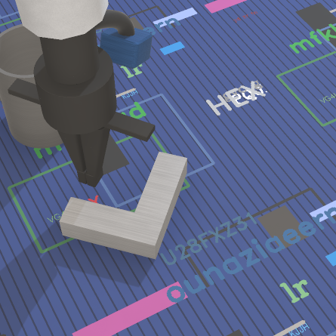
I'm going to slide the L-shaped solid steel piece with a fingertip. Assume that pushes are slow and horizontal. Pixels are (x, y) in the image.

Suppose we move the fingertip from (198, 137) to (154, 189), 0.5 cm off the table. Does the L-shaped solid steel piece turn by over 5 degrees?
No.
